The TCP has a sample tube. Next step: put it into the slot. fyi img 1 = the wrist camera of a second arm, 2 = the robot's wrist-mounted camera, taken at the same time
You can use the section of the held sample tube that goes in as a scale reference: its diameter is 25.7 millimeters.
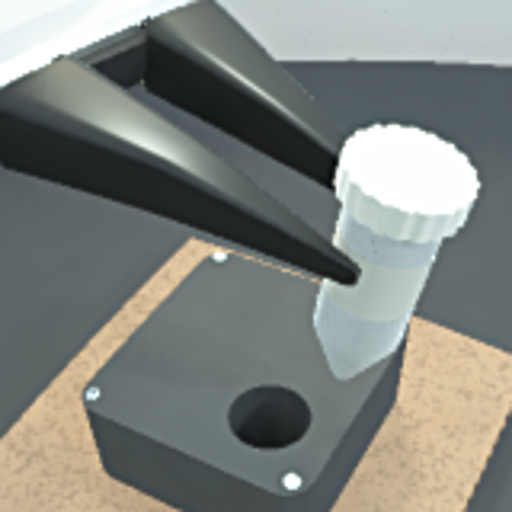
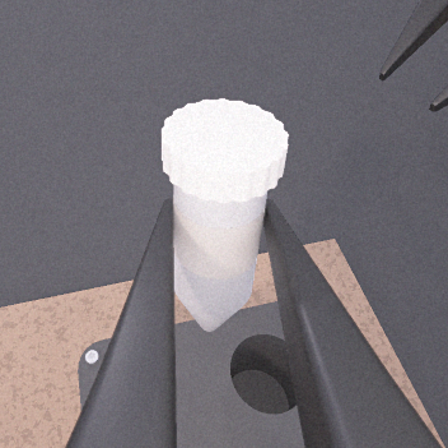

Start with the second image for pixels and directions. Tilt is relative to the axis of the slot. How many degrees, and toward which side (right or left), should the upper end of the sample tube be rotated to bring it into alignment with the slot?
3° to the right
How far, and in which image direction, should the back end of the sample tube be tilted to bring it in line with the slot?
3° to the right
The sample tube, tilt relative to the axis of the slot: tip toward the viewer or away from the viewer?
Toward
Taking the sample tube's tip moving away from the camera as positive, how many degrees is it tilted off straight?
-9°
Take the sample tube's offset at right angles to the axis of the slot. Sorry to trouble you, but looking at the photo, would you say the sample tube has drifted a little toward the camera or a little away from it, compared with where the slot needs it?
away
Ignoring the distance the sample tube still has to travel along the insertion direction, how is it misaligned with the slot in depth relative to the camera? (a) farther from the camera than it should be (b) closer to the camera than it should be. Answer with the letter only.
a
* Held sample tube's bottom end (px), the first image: [342, 371]
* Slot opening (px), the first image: [269, 416]
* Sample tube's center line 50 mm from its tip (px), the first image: [379, 260]
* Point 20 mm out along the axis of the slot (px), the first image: [269, 373]
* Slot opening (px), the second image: [267, 372]
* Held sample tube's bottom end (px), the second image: [209, 323]
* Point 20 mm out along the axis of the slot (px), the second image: [276, 349]
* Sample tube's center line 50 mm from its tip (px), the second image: [217, 222]
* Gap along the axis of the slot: 12.6 mm
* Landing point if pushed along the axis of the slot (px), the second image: [207, 337]
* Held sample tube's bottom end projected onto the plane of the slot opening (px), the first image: [339, 398]
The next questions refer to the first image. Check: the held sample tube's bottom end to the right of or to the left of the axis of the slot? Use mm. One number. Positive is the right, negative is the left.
22.1
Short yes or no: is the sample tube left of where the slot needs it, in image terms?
No
